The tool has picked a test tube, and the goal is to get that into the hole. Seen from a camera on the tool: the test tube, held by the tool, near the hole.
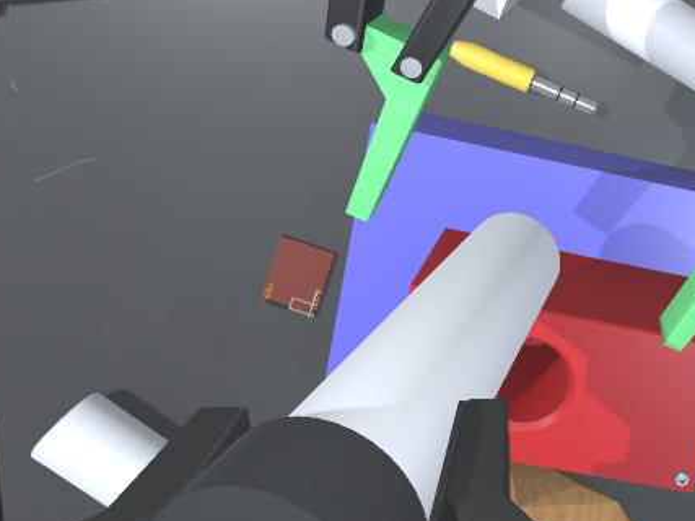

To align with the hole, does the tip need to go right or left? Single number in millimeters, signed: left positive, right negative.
-9.8
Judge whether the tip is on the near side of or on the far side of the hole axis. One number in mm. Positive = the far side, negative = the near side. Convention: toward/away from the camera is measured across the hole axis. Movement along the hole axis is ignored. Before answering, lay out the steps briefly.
Tip at x=514, y=257, hole at x=523, y=384
Gap along the axis ≈ 5.0 mm
Pushed straight in, it lands at x=516, y=250
Its miss has a component of 131.5 px to the near side
Scale that way ≈ 3.07 px/mm
Offset = 131.5 / 3.07 = 42.8 mm
Final answer: -42.8
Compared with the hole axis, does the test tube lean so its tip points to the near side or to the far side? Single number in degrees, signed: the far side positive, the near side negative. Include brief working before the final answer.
Tip at x=514, y=257
50 mm back along its center line: x=442, y=355
If it were straight, that would be at x=489, y=353
The difference has a component of 11.4 px to the far side
At about 4.43 px/mm, that's 11.4 / 4.43 = 2.6 mm
Its back end leans asin(2.6 / 50) = 3° that way, so its tip points to the near side
Final answer: -3
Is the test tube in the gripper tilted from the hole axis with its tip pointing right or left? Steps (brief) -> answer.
Tip at x=514, y=257
50 mm back along its center line: x=442, y=355
If it were straight, that would be at x=489, y=353
The difference has a component of 46.2 px left
At about 4.81 px/mm, that's 46.2 / 4.81 = 9.6 mm
Its back end leans asin(9.6 / 50) = 11° that way, so its tip points right
Final answer: Right
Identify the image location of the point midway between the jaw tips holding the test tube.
x=358, y=430
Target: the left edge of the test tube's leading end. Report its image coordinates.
x=474, y=246
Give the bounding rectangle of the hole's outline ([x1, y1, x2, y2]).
[477, 342, 569, 426]
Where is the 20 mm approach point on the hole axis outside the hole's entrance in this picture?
x=516, y=429
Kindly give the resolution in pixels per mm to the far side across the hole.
3.0
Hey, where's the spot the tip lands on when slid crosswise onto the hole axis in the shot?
x=521, y=394
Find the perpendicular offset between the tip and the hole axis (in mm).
43.9 mm
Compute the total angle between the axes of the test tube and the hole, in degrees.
11 deg
